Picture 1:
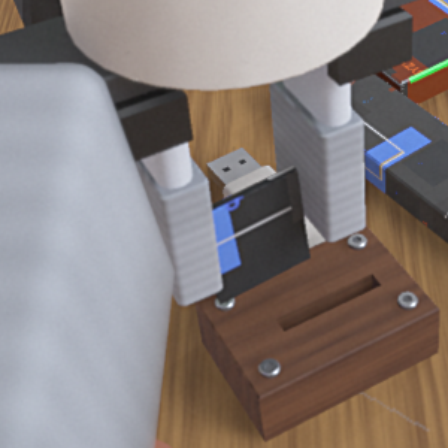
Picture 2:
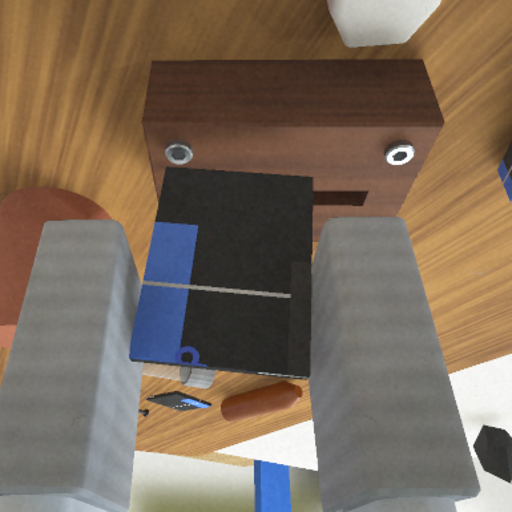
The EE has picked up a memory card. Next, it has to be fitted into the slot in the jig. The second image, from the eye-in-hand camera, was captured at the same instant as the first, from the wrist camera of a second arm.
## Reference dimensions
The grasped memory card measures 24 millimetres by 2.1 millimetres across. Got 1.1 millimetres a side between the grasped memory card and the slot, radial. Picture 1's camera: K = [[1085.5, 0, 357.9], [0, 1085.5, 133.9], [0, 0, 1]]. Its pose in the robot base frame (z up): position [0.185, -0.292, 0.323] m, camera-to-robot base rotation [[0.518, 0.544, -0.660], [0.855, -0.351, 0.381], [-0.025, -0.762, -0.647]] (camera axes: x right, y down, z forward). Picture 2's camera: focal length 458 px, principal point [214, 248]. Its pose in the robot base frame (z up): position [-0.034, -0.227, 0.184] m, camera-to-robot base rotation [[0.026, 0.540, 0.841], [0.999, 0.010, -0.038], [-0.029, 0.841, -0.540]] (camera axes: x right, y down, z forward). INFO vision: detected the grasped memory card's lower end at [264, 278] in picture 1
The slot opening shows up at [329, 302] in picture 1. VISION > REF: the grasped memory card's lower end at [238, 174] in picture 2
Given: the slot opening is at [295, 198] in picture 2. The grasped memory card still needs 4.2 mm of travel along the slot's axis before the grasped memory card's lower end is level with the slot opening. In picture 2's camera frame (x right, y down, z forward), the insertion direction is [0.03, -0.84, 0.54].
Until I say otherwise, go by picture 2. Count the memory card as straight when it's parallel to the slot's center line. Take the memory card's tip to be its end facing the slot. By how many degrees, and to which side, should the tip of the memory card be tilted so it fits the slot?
5° to the left
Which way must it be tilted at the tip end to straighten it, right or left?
left
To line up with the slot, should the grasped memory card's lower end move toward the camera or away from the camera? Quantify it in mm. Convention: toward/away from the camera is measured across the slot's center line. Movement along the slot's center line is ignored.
away, 12.3 mm
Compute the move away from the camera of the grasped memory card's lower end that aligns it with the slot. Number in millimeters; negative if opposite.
12.3
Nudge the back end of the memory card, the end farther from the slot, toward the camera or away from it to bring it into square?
Toward the camera
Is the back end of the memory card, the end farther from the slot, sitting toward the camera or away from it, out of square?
Away from it
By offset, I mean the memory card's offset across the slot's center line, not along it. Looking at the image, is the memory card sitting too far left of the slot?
Yes
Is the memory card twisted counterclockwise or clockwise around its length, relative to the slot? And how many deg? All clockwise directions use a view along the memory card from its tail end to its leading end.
0°
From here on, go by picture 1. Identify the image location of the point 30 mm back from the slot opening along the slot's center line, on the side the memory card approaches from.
[323, 210]
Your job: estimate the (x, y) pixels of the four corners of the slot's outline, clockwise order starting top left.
[275, 319], [372, 273], [381, 285], [284, 331]
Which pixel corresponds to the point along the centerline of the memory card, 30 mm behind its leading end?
[247, 196]
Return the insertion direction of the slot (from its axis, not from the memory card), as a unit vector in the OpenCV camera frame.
[0.02, 0.76, 0.65]
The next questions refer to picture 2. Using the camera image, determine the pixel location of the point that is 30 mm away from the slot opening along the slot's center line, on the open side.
[308, 350]
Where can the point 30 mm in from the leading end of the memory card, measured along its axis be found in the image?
[219, 354]
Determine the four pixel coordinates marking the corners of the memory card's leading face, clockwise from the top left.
[166, 165], [313, 176], [311, 183], [167, 173]
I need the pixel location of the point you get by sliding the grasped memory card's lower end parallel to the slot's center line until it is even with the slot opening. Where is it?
[238, 156]
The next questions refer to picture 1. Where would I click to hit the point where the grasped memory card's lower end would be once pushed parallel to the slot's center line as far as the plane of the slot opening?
[265, 290]
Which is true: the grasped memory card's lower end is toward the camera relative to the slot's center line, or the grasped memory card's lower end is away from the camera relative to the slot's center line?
away
